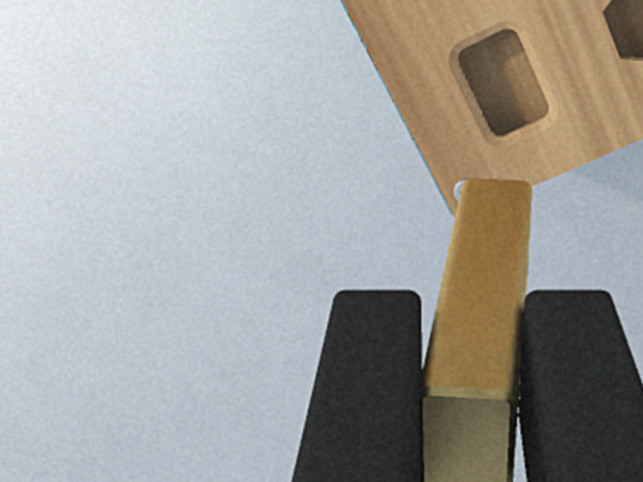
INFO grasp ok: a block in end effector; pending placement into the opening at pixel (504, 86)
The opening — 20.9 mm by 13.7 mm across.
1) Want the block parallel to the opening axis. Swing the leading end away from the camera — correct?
Yes
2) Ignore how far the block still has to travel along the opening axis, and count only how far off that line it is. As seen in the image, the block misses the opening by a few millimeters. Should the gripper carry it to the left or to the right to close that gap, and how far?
To the right, 1.5 mm
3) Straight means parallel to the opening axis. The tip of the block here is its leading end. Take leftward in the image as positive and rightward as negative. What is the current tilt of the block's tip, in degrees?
-3°
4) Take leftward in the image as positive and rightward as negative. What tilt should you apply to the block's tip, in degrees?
3°
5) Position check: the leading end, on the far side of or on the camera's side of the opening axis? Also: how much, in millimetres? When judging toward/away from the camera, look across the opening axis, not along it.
Far side, 12.6 mm
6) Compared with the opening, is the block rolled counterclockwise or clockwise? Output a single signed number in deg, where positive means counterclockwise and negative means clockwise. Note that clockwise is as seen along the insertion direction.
-26
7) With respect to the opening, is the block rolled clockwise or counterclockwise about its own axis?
Clockwise
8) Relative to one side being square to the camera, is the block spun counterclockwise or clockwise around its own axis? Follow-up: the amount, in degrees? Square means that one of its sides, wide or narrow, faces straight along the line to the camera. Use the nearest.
Counterclockwise, 5°
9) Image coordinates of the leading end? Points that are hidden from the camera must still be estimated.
x=495, y=227
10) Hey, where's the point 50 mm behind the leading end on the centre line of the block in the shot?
x=473, y=397
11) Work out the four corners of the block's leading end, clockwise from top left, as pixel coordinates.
x=466, y=180, x=528, y=183, x=523, y=272, x=465, y=269
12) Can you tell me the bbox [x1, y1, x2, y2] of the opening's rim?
[453, 25, 553, 142]
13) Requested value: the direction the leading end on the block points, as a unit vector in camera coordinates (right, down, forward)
[0.11, -0.59, 0.80]
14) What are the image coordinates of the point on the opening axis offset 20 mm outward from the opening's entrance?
x=504, y=116
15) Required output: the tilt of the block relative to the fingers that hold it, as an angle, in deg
9°
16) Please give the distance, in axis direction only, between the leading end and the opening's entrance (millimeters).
43.9 mm
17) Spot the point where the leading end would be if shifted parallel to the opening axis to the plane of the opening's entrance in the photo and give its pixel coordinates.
x=496, y=143
